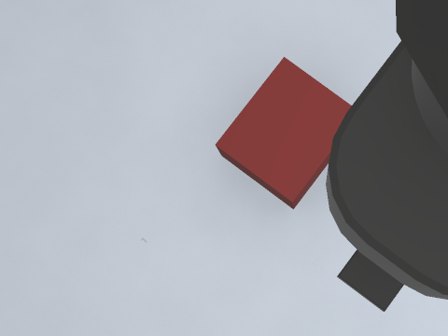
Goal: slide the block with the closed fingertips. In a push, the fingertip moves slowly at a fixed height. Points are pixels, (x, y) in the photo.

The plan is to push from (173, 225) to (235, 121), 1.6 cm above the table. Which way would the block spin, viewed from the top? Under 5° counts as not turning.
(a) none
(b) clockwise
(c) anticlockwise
b
